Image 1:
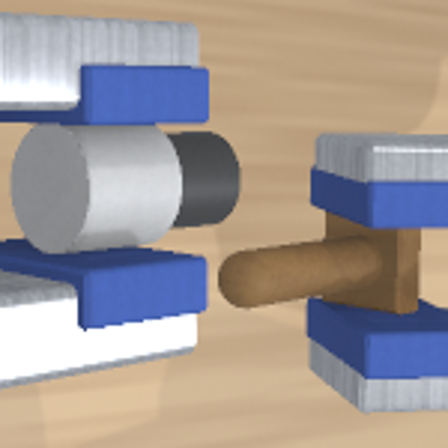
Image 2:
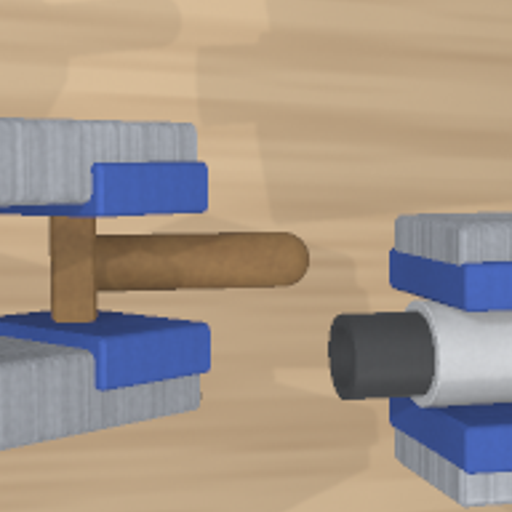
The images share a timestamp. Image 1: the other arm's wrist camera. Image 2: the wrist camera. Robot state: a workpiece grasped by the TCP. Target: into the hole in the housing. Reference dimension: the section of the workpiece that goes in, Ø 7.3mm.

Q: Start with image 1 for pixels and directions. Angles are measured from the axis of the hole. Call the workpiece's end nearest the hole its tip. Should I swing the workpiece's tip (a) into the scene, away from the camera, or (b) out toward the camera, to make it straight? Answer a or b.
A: a

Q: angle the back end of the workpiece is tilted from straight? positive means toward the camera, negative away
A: -3.7°

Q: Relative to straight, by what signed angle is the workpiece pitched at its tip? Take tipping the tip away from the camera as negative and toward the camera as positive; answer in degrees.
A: +3.7°

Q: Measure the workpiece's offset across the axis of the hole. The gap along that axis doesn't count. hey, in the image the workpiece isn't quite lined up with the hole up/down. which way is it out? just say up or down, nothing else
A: down

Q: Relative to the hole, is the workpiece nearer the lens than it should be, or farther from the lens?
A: Farther

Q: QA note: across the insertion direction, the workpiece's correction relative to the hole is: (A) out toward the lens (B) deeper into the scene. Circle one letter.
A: A

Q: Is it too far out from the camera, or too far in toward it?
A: Too far out from the camera, 3 mm.
